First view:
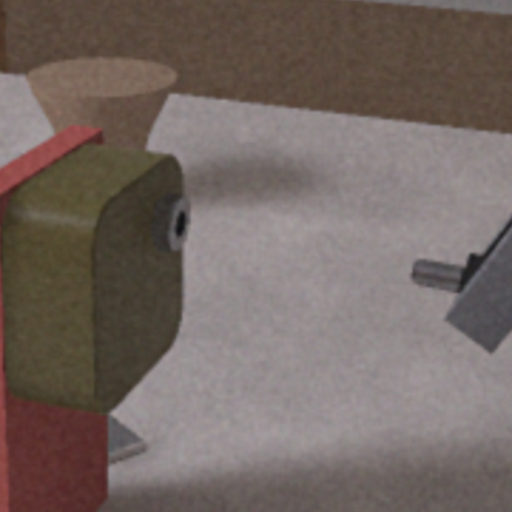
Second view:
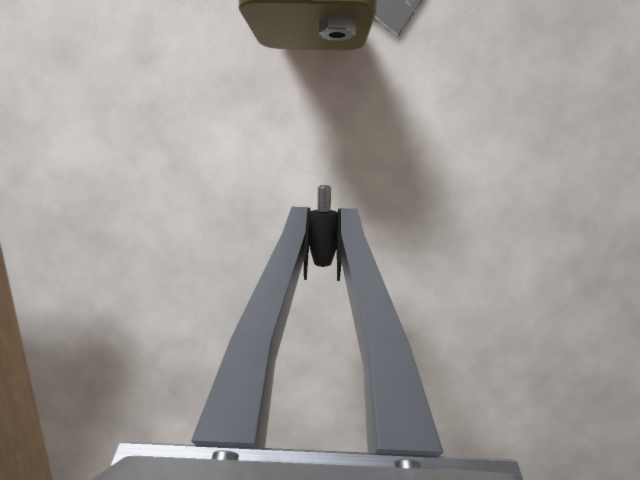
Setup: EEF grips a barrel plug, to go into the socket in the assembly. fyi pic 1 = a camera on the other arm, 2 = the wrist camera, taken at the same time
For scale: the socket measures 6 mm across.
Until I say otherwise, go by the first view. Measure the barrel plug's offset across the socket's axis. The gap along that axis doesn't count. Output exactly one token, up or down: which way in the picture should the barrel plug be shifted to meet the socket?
up

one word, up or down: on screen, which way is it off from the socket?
down

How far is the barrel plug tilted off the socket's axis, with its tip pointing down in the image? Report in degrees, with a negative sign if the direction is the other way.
-2

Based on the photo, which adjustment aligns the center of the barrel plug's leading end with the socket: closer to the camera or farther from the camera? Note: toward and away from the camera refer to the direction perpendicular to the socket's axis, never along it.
farther

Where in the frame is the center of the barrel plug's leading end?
(413, 270)

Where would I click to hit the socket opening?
(180, 224)

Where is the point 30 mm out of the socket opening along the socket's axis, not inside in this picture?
(311, 243)

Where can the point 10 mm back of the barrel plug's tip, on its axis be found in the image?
(461, 279)

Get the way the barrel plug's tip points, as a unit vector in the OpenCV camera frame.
[-0.95, -0.15, 0.27]

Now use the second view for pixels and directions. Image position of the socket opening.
(337, 35)

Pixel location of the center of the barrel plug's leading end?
(324, 185)

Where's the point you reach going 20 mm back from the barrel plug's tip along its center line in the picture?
(323, 233)

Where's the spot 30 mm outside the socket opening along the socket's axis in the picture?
(333, 124)

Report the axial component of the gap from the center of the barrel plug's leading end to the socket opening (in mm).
53.1

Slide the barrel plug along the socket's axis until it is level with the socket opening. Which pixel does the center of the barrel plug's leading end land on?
(329, 36)

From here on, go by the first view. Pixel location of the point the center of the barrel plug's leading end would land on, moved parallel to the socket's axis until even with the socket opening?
(175, 235)
